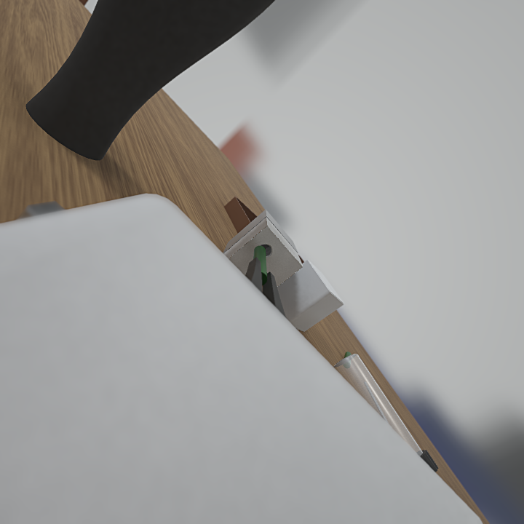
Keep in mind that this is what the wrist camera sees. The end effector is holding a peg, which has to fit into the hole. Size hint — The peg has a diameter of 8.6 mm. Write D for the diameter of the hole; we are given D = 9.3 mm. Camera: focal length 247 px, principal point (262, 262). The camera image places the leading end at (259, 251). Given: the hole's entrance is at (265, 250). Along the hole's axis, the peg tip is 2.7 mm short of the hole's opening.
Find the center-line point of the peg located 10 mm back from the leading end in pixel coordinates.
(259, 255)
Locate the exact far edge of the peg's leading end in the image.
(259, 256)
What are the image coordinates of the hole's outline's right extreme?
(271, 250)
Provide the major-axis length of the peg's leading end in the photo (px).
12
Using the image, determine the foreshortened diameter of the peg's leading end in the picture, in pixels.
11
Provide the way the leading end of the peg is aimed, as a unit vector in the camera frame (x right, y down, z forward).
[0.00, -0.36, 0.93]
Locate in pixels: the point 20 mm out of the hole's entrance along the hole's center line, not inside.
(265, 260)
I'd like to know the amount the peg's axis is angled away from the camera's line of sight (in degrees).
18
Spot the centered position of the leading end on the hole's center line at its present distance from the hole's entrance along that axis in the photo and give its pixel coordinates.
(265, 251)
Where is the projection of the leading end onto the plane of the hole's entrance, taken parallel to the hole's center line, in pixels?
(259, 250)
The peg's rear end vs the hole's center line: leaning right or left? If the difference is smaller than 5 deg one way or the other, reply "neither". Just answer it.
neither
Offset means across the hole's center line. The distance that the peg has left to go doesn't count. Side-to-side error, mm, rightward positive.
-4.0 mm
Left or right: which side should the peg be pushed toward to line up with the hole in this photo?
right
